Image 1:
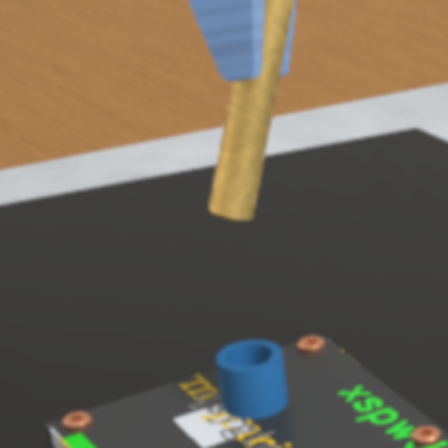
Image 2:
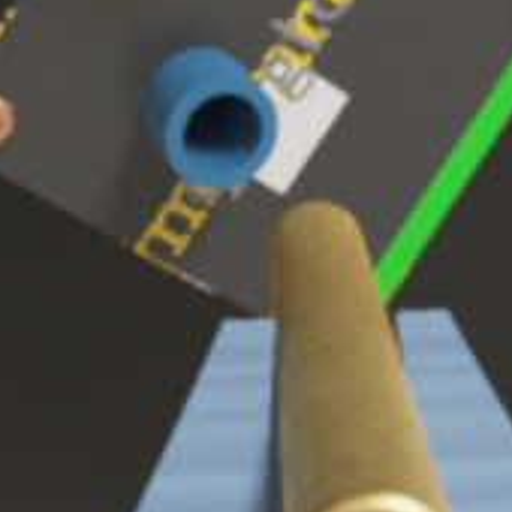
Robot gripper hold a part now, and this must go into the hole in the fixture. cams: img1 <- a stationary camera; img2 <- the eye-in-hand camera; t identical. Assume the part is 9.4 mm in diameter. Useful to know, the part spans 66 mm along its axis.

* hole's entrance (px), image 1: [249, 355]
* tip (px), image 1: [230, 214]
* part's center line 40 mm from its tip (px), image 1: [266, 22]
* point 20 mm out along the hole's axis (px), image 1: [238, 271]
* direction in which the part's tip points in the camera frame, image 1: [-0.21, 0.90, 0.37]
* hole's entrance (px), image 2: [223, 133]
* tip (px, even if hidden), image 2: [316, 247]
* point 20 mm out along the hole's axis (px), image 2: [274, 196]
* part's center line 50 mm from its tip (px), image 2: [355, 460]
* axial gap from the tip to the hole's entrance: 33.1 mm
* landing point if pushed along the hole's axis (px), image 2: [224, 133]
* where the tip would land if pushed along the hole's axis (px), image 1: [248, 355]

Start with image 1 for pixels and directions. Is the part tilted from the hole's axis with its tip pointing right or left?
left

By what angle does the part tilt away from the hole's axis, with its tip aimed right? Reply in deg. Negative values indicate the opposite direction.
-17.9

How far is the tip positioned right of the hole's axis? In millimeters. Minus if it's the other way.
-0.1

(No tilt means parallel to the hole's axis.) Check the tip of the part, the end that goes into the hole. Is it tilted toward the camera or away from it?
Toward the camera

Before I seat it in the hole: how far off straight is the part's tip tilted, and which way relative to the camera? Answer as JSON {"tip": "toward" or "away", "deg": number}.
{"tip": "toward", "deg": 9.4}

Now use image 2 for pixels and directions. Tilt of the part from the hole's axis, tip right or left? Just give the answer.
right

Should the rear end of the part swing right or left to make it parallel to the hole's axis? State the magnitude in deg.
right, 16.8°
